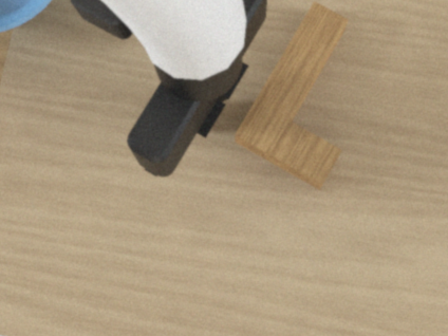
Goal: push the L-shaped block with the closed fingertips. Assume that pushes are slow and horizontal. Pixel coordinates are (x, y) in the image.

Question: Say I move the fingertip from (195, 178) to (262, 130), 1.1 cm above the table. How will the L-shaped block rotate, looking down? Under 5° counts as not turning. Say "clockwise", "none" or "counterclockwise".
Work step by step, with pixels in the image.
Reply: In the image, it goes mostly right.
The center of mass is at (295, 101).
The push's line passes through the center of mass.
Pushing right, through the center of mass, slides it with almost no turn.
Answer: none
